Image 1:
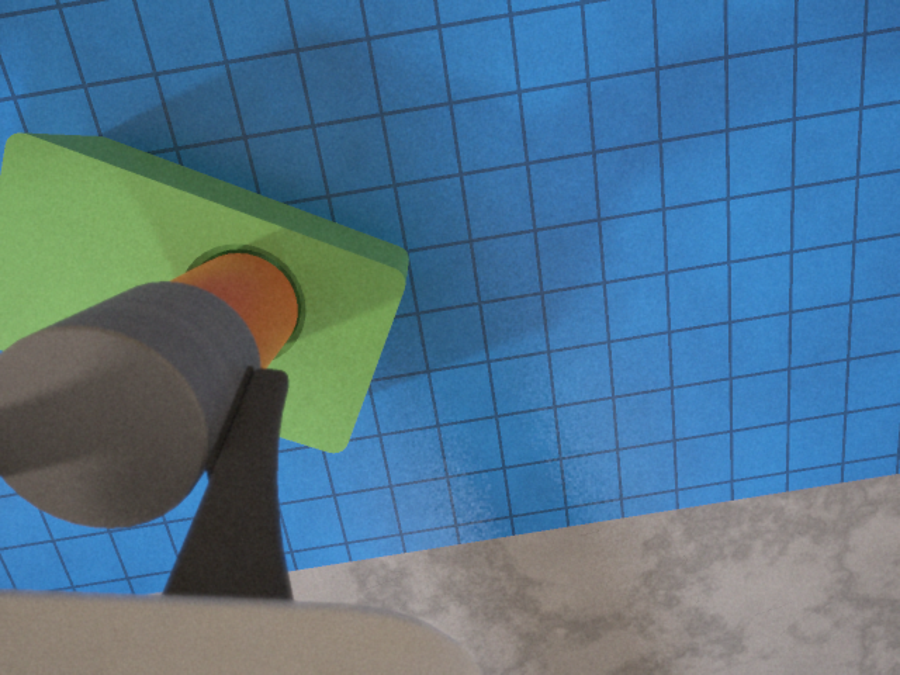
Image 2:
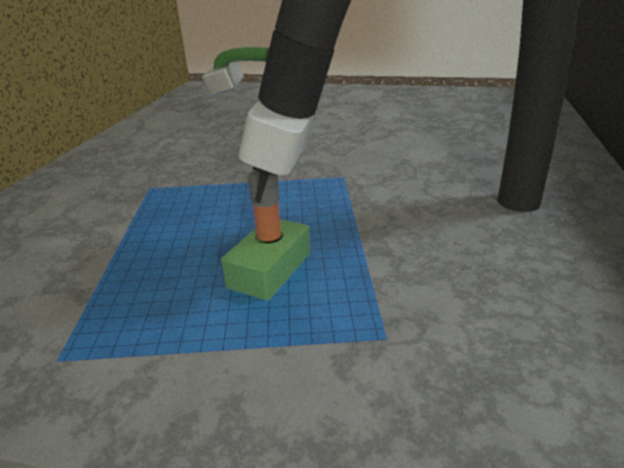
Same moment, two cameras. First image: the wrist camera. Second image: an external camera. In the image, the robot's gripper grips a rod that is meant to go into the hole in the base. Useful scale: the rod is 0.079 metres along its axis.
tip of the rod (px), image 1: (242, 307)
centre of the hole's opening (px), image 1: (242, 306)
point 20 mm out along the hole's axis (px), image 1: (219, 326)
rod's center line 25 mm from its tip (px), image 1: (212, 332)
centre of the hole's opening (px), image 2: (269, 235)
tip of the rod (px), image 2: (268, 234)
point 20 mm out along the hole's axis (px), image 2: (267, 221)
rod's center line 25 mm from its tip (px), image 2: (267, 216)
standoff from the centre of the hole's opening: 1.9 mm
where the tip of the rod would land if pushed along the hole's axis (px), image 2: (269, 235)
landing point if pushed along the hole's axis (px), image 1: (244, 305)
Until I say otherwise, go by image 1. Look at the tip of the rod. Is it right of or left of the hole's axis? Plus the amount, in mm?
0.7 mm right
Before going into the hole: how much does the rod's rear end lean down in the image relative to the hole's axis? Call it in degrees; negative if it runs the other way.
0
